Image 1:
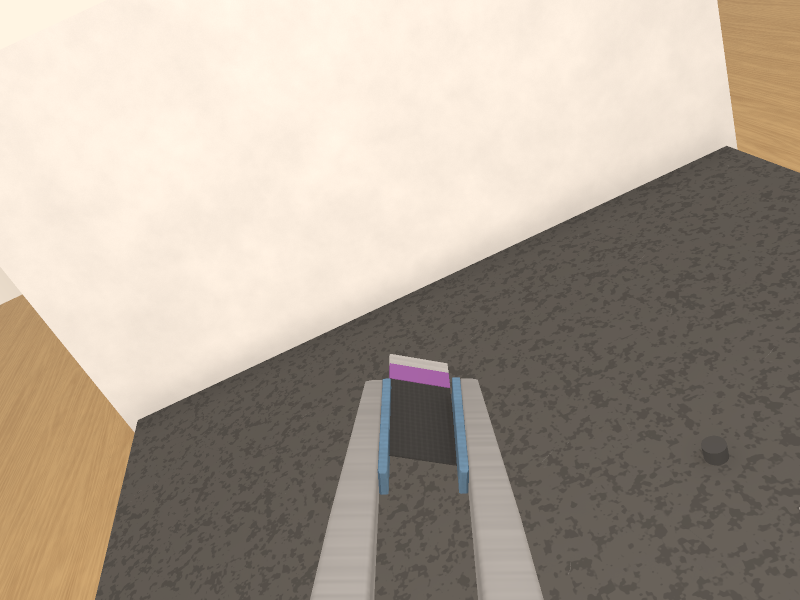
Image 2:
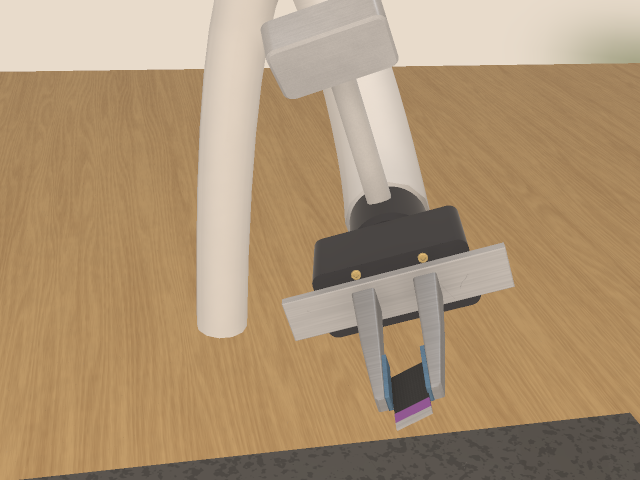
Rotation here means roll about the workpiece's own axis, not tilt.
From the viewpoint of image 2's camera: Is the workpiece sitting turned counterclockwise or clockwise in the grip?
counterclockwise
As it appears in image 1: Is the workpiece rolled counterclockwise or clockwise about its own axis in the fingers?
clockwise
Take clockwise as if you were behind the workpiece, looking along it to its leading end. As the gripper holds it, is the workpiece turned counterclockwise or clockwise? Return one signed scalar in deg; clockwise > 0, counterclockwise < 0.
+15
